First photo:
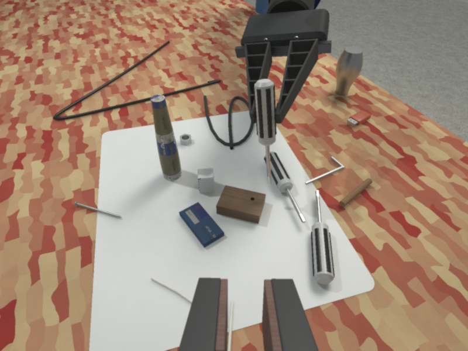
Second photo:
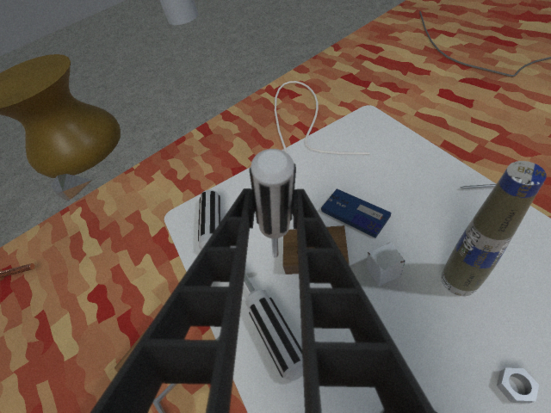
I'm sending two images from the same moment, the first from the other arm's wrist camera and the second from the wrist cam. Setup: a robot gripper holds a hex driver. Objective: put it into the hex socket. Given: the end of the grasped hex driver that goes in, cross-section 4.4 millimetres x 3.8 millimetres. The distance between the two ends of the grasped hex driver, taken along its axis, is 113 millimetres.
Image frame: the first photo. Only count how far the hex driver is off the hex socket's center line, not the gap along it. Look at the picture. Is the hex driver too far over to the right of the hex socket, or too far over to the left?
right

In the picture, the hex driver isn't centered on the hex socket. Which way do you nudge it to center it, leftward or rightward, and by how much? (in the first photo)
Leftward, 17.0 mm

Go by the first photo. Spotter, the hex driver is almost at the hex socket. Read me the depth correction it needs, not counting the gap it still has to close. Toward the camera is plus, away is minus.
+9.5 mm

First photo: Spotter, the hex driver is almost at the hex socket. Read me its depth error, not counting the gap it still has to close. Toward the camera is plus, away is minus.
-9.5 mm

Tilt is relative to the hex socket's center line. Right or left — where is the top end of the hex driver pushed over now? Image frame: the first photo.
It is pushed over to the left.

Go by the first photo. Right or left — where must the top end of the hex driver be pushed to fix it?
It must be pushed to the right.

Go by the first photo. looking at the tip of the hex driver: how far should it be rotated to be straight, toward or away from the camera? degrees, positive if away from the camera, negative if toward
+12°
